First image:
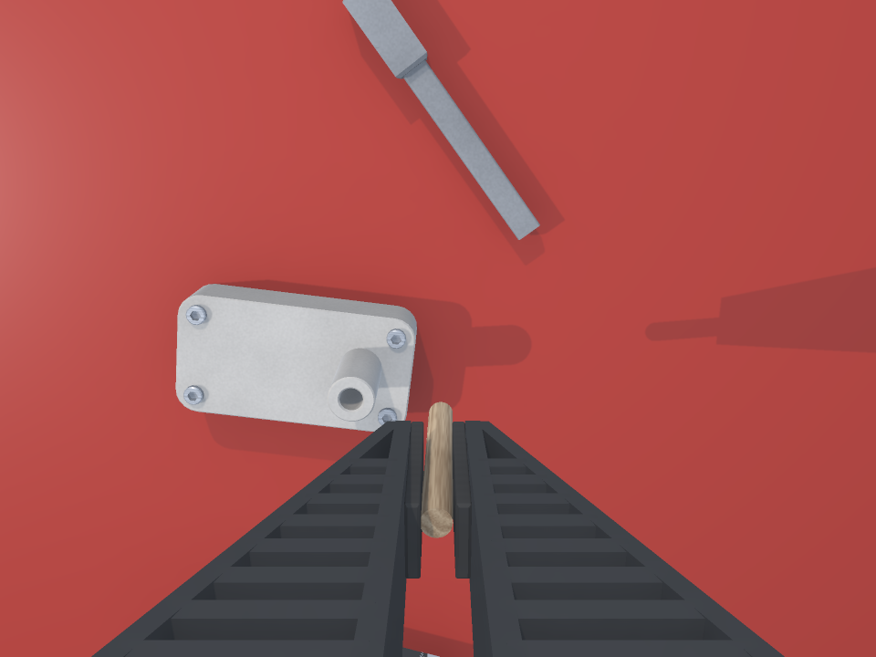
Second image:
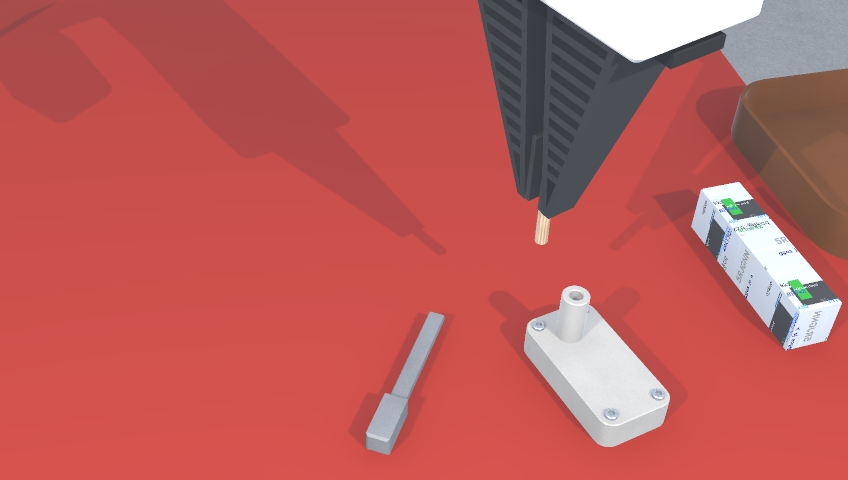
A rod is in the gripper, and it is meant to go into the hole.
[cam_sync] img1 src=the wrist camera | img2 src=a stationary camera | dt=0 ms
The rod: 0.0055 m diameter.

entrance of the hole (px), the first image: (351, 399)
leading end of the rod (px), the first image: (440, 413)
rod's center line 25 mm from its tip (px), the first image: (438, 458)
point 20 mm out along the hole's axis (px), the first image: (341, 432)
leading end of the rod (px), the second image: (541, 240)
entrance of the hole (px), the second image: (576, 294)
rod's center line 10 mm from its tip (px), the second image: (543, 223)
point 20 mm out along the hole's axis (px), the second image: (582, 260)
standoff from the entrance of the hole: 15.6 mm
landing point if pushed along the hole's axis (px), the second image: (537, 266)
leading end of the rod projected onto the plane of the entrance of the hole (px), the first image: (440, 388)
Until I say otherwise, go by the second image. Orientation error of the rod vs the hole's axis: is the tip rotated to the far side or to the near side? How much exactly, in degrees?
2 deg to the far side
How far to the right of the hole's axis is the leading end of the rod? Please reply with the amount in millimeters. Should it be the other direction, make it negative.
-18.5
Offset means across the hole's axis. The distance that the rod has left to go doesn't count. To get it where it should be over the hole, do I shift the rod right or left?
right
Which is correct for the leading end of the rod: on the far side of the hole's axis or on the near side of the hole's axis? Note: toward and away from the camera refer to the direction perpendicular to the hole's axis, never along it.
far side
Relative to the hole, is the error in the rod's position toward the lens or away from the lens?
Away from the lens
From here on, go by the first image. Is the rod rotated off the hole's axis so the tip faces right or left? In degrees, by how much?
1 deg right
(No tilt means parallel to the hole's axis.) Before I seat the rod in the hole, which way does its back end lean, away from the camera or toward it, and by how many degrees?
Toward the camera, by 2 degrees.
